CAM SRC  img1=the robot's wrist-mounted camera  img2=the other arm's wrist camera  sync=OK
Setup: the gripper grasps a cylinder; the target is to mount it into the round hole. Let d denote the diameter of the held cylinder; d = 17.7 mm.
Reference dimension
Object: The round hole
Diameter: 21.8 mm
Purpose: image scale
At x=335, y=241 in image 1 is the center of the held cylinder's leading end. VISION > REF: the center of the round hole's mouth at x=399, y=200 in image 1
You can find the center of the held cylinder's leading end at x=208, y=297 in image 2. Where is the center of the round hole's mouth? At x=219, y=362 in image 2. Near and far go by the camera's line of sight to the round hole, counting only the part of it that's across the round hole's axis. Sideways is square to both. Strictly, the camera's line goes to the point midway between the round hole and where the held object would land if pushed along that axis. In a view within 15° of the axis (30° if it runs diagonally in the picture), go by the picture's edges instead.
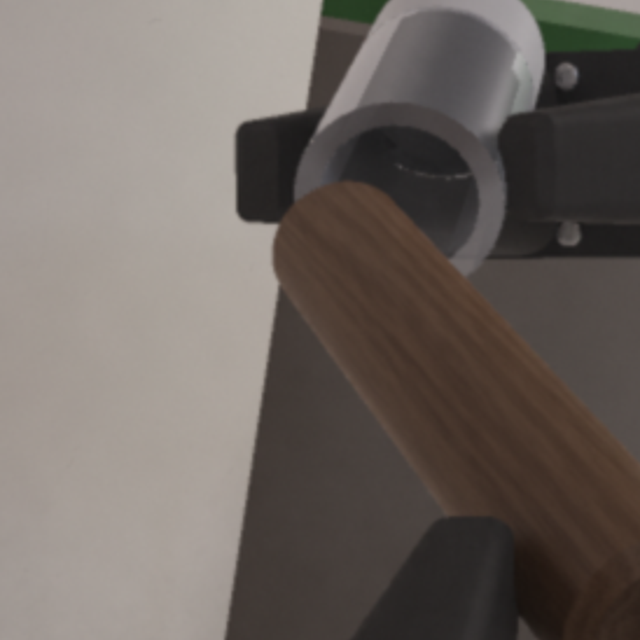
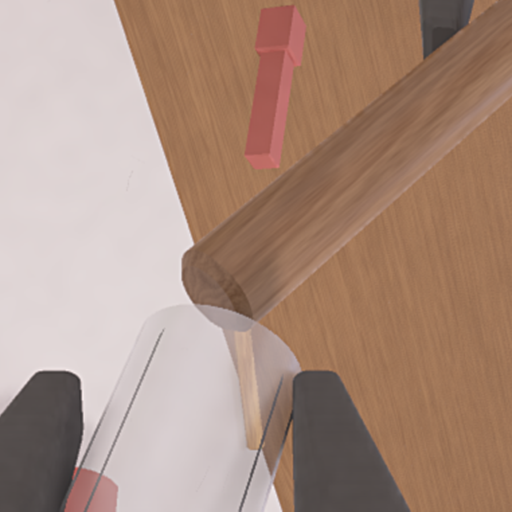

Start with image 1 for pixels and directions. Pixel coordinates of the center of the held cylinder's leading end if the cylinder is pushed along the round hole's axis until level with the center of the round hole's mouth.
x=353, y=199
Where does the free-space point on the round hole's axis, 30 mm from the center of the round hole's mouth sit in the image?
x=359, y=298
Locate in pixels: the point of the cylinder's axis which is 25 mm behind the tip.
x=395, y=314
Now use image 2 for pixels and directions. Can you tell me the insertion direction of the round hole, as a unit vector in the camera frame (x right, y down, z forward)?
[-0.26, 0.63, -0.73]
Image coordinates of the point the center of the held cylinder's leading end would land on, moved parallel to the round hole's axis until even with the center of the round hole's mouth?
x=184, y=357
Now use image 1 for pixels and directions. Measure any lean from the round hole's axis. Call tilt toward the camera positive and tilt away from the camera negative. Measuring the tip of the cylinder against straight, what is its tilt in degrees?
-13°
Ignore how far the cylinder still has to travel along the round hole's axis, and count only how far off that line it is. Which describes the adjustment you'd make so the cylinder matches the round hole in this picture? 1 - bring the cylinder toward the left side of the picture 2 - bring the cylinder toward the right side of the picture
2
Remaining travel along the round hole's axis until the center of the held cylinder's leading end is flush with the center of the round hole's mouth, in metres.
0.0133 m
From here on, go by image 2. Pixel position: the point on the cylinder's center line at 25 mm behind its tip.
x=303, y=218
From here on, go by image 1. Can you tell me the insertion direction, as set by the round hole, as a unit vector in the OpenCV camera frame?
[0.00, -0.30, 0.95]
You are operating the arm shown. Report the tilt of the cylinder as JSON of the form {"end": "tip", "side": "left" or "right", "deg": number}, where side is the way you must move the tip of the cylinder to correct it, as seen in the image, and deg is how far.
{"end": "tip", "side": "right", "deg": 24}
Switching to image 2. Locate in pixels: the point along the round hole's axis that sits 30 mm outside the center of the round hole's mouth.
x=267, y=233
